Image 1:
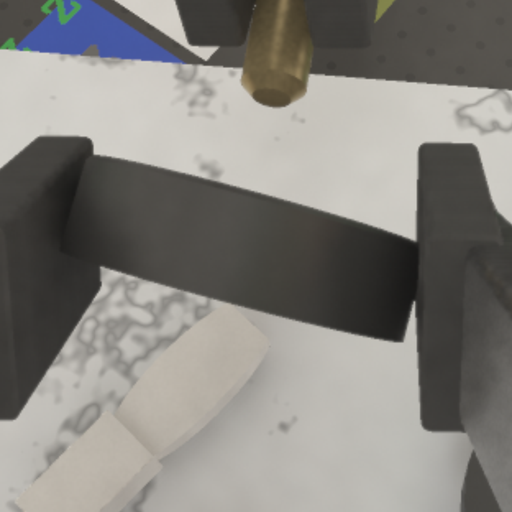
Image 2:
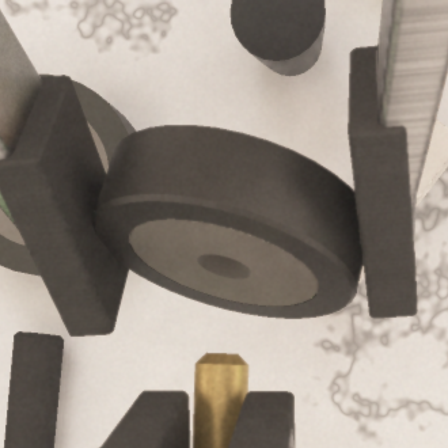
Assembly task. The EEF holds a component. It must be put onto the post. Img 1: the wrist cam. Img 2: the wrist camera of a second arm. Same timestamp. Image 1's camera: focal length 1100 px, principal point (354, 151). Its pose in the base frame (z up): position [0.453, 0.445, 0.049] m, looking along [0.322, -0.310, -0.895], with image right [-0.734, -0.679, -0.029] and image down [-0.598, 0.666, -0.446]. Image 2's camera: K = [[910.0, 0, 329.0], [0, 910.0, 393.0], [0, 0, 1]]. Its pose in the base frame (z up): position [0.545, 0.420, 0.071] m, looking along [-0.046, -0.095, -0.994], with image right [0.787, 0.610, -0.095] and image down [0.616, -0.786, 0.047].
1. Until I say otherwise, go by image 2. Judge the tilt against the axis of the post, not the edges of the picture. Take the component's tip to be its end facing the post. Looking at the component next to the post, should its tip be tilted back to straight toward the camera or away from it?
Its tip should be tilted back away from the camera.

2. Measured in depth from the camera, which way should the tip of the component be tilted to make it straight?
Away from the camera

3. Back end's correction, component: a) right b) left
b

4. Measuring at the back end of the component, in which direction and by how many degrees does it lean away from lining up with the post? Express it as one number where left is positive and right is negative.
-12°

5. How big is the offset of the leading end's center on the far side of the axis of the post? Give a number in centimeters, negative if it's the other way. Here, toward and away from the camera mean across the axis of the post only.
+0.18

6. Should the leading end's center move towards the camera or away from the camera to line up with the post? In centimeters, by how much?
towards, 0.18 cm

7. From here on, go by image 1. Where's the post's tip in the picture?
(271, 98)

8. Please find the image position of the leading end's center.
(259, 202)

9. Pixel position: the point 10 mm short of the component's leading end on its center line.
(240, 271)

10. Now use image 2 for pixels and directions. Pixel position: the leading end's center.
(224, 266)

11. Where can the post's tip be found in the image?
(222, 353)

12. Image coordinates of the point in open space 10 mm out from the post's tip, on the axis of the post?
(224, 297)

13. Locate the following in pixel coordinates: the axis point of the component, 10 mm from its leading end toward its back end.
(237, 217)

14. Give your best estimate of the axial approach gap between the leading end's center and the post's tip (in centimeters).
1.57 cm

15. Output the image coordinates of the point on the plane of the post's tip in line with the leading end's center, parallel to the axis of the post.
(221, 353)

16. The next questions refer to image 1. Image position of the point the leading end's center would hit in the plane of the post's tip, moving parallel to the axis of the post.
(276, 104)
